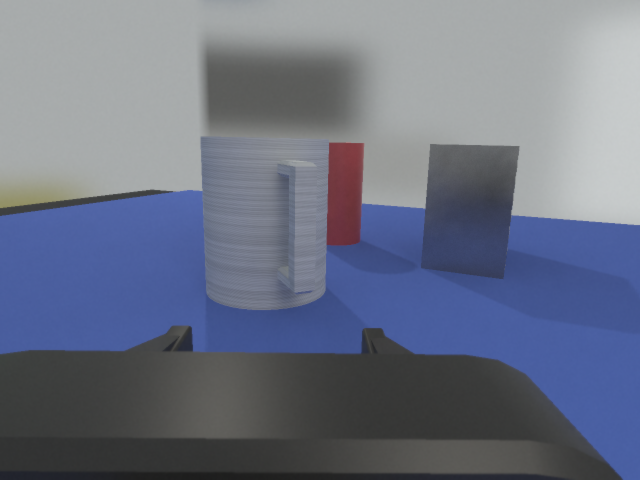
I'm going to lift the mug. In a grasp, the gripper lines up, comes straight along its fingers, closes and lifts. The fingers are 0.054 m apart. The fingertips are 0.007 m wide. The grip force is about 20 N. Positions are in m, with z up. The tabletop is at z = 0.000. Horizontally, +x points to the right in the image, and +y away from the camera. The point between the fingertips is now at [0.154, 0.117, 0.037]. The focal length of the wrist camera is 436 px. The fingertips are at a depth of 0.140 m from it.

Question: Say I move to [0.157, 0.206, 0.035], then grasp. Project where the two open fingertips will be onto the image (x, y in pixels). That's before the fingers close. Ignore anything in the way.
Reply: [245, 268] and [349, 269]

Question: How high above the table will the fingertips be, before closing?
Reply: 0.035 m

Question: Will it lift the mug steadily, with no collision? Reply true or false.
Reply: false

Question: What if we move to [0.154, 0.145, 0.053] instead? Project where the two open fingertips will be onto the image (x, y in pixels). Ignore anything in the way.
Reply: [212, 266] and [356, 268]

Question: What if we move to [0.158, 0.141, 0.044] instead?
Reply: [220, 292] and [366, 294]

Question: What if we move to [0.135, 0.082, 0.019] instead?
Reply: [78, 467] and [295, 468]

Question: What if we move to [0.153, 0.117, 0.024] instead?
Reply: [189, 377] and [355, 379]
